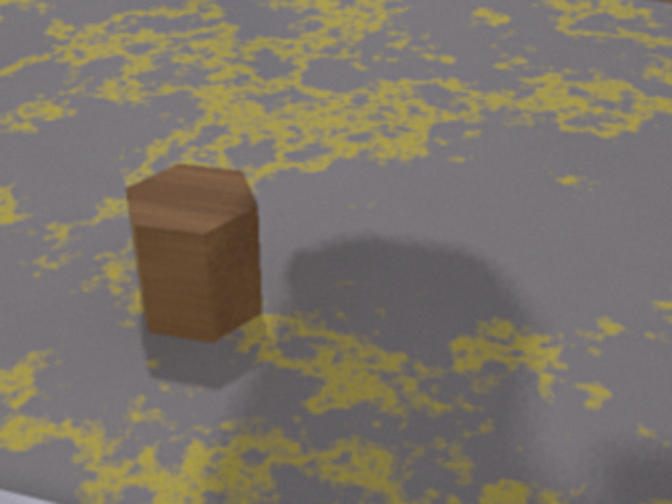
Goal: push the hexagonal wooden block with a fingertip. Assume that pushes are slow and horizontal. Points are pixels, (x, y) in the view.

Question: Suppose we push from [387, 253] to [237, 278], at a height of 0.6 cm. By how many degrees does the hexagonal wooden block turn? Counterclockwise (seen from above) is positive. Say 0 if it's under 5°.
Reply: 0
